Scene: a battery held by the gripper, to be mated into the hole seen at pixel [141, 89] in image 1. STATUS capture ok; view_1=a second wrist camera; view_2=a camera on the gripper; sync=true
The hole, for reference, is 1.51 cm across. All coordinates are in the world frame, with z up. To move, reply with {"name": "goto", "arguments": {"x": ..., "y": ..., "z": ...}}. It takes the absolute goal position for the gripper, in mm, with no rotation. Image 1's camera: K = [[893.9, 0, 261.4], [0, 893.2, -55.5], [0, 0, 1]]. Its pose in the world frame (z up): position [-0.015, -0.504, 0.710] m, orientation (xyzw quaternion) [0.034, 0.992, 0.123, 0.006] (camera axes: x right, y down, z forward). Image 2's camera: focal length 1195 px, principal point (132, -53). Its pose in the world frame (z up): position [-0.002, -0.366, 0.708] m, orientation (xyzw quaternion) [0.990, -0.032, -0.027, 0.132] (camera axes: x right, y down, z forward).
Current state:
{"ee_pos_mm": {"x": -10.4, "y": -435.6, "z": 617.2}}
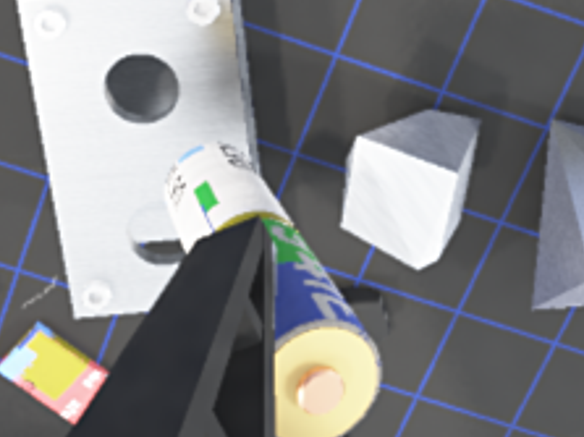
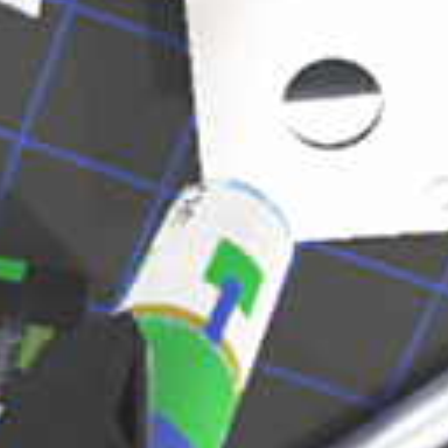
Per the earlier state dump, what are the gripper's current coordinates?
{"x": -10.4, "y": -435.6, "z": 617.2}
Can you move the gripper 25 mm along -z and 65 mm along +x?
{"name": "goto", "arguments": {"x": 54.6, "y": -435.6, "z": 592.2}}
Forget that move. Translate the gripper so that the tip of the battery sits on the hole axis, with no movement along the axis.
{"name": "goto", "arguments": {"x": 5.3, "y": -436.6, "z": 617.2}}
